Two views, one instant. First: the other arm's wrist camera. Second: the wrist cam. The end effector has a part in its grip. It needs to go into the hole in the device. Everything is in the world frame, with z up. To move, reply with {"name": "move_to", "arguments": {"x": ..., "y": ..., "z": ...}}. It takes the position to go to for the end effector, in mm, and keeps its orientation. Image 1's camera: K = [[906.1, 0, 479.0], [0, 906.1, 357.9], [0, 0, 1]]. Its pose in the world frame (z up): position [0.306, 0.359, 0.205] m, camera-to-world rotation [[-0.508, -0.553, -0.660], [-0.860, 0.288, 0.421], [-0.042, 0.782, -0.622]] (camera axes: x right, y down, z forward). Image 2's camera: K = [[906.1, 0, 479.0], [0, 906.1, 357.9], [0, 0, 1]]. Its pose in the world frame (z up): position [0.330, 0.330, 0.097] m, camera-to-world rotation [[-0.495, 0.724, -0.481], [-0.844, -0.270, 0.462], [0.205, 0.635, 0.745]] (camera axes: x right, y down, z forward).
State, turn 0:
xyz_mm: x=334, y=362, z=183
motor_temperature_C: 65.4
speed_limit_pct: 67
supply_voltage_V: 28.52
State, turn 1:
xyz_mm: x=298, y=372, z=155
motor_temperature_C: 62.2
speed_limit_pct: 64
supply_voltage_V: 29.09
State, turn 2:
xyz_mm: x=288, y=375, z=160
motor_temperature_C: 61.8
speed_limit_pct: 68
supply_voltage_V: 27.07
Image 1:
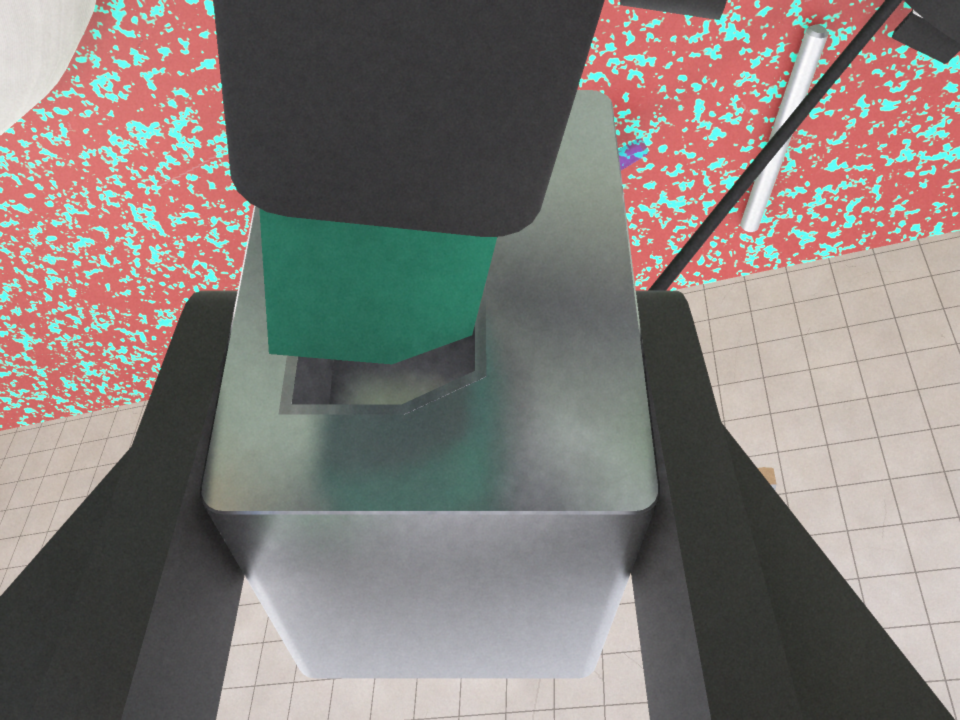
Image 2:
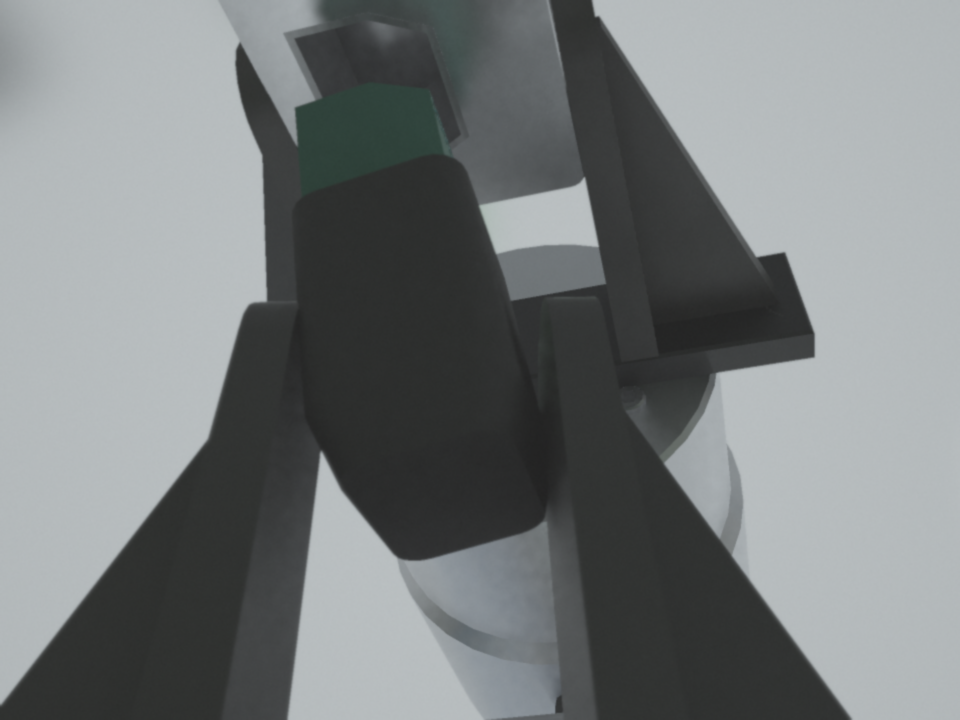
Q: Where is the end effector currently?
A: x=288, y=375, z=160
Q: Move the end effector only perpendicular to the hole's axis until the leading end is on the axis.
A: {"name": "move_to", "arguments": {"x": 288, "y": 375, "z": 158}}
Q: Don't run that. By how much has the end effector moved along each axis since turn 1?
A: x=-10, y=3, z=5
